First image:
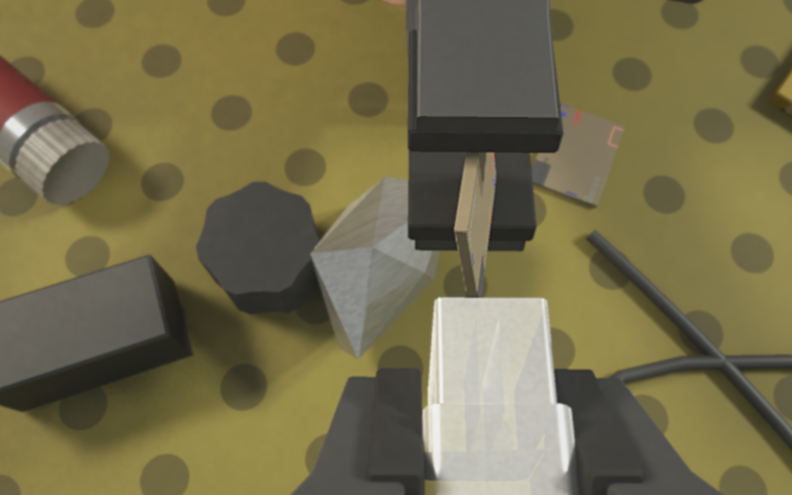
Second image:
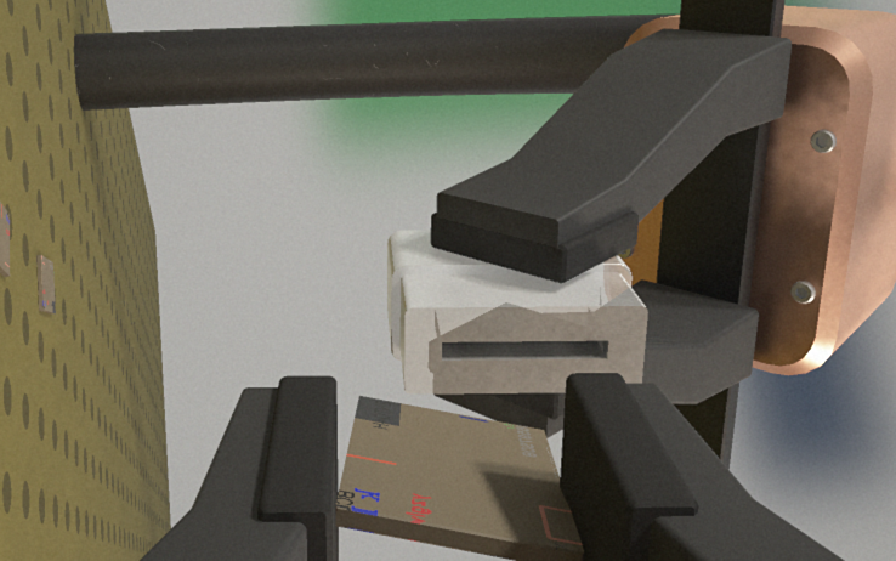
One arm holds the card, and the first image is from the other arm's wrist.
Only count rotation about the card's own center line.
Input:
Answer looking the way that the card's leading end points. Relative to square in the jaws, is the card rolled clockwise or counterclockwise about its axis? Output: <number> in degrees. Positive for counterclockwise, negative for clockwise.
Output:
-10
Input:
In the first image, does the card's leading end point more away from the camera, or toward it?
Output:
toward
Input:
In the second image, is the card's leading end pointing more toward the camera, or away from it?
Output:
away
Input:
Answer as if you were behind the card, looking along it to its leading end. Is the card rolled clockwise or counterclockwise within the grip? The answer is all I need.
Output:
clockwise
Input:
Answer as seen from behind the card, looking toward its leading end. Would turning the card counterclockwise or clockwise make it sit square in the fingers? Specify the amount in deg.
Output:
counterclockwise, 10 degrees
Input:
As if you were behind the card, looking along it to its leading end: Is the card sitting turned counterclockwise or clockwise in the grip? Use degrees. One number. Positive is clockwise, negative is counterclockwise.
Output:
10
